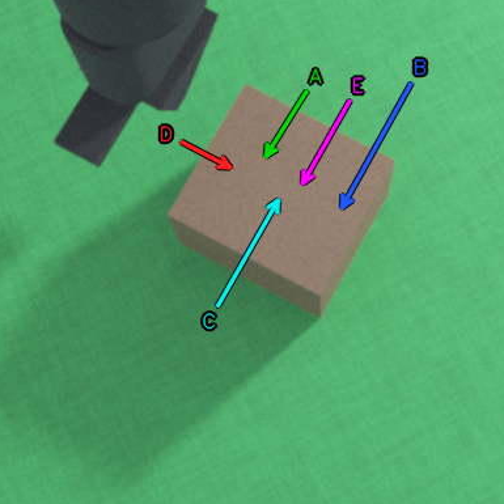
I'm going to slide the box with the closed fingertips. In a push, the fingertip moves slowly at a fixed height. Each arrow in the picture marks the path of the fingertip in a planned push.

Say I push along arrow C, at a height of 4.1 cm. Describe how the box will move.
It slides along with almost no turn.
